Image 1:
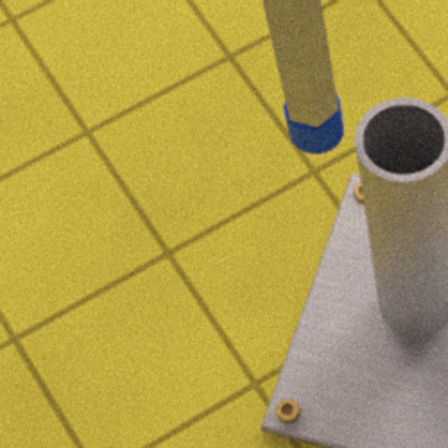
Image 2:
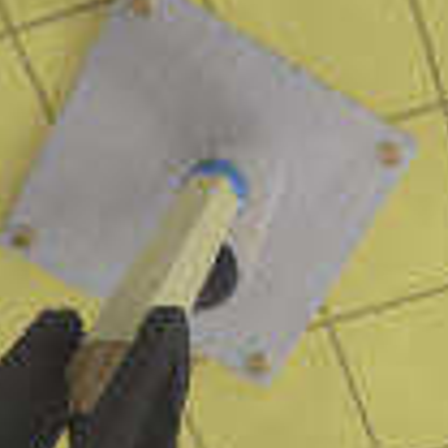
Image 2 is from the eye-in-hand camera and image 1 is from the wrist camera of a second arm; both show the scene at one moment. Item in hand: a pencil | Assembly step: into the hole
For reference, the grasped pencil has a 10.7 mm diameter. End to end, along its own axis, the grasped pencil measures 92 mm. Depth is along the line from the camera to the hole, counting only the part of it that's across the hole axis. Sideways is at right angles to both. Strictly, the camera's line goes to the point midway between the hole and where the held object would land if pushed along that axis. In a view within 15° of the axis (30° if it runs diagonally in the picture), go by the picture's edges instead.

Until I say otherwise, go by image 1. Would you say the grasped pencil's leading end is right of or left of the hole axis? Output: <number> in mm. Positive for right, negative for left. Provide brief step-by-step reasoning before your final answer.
Leading end at (317, 133), hole at (403, 139)
Gap along the axis ≈ 0.4 mm
Pushed straight in, it lands at (317, 135)
Its miss has a component of 84.9 px left
Scale that way ≈ 5.16 px/mm
Offset = 84.9 / 5.16 = 16.5 mm
Final answer: -16.5
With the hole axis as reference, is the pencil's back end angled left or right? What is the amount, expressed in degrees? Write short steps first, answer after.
Leading end at (317, 133)
30 mm back along its center line: (295, 22)
If it were straight, that would be at (295, 22)
The difference has a component of 0.0 px right
At about 5.96 px/mm, that's 0.0 / 5.96 = 0.0 mm
Its back end leans asin(0.0 / 30) = 0° that way
Final answer: 0 deg
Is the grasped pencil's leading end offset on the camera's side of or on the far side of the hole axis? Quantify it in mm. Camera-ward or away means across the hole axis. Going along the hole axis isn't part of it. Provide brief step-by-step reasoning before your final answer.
Image 1: leading end at (317, 133), hole at (403, 139)
Image 2: leading end at (217, 186), hole at (193, 270)
Let g be the gap along the axis, d the offset away from image 1's camera, and s the offset to the right in image 1
s ≈ -16.4 mm
In image 1 it looks 2.1 mm out along the axis: 0.59 g + 0.81 d + 0.05 s = 2.1
In image 2 it looks -2.9 mm across the axis (right is positive): 0.93 d + 0.36 s = -2.9
Solving: g = 0.5 mm, d = 3.2 mm
Final answer: 3.2 mm to the far side
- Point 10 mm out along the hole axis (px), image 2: (183, 291)
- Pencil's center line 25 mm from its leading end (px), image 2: (191, 232)
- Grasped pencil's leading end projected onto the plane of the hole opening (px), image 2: (218, 185)
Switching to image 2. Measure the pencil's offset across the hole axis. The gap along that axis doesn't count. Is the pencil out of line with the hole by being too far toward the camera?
Yes
